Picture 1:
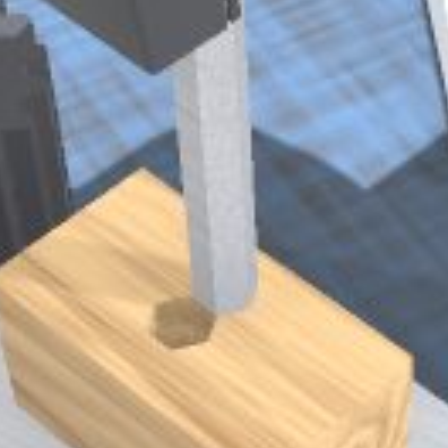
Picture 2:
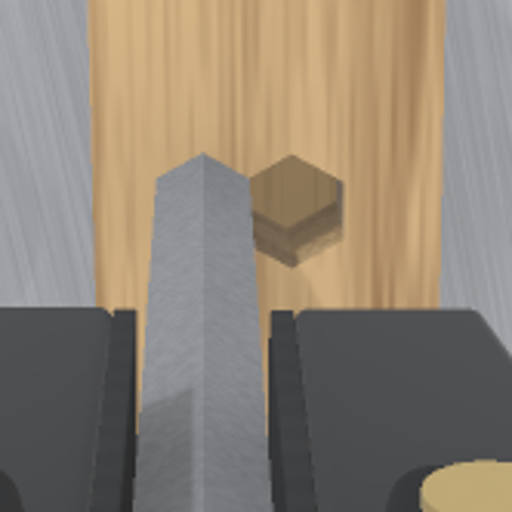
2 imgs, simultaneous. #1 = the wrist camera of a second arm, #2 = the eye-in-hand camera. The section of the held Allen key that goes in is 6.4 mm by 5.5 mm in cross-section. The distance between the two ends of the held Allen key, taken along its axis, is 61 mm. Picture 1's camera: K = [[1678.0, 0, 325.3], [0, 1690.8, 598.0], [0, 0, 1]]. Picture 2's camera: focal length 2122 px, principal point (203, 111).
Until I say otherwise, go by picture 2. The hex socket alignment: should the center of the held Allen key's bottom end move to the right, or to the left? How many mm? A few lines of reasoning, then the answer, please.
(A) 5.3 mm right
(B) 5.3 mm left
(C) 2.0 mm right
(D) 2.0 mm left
Tip at (202, 202), hex socket at (292, 211)
Gap along the axis ≈ 0.2 mm
Pushed straight in, it lands at (202, 201)
Its miss has a component of 88.5 px to the left
Scale that way ≈ 16.78 px/mm
Offset = 88.5 / 16.78 = 5.3 mm
Answer: A

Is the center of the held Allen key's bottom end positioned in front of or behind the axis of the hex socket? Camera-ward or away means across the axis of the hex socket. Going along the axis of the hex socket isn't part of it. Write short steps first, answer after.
Picture 2: tip at (202, 202), hex socket at (292, 211)
Picture 1: tip at (226, 294), hex socket at (181, 322)
Let g be the gap along the axis, d the offset away from picture 2's camera, and s the offset to the right in picture 2
s ≈ -5.3 mm
In picture 2 it looks -1.2 mm out along the axis: 0.31 g + 0.95 d + 0.06 s = -1.2
In picture 1 it looks 2.2 mm out along the axis: 0.68 g + 0.54 d - 0.5 s = 2.2
Solving: g = 0.1 mm, d = -1.0 mm
Answer: in front

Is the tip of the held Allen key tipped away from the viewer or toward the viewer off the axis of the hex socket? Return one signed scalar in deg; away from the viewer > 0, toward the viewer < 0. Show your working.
If it were straight, the held Allen key would be seen about 18° from end-on
It's seen about 18° from end-on
Its back end leans 18 - 18 = 0°
Answer: 0

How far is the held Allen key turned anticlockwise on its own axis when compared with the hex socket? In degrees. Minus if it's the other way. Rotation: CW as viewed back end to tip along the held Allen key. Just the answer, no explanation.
-1

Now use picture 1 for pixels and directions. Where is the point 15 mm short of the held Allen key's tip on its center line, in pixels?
(217, 175)

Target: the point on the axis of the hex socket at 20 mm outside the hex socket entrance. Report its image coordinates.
(163, 159)

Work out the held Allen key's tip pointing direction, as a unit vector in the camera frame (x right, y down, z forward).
[0.00, 0.55, 0.84]

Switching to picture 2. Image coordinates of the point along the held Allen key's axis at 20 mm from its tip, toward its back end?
(202, 325)

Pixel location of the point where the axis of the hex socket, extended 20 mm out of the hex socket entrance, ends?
(307, 336)

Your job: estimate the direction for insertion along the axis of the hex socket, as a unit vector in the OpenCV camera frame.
[0.00, -0.27, 0.96]

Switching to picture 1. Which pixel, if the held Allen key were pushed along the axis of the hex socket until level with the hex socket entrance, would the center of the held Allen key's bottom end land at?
(226, 295)
